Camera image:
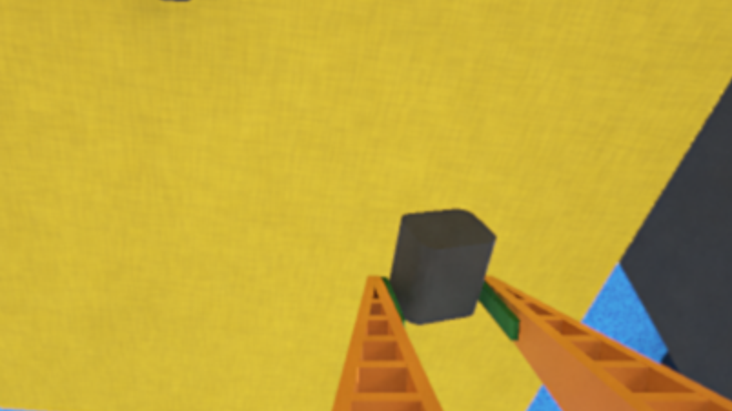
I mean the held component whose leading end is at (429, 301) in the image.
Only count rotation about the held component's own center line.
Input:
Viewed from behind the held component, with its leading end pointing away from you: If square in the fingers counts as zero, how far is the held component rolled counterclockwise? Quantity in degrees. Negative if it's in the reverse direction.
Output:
19

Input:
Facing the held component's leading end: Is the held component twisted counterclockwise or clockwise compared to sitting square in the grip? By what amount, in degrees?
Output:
Clockwise, 19 deg

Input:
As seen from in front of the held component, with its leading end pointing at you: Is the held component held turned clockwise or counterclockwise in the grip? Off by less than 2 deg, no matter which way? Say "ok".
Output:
Clockwise

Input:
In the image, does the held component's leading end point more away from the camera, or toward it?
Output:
Away
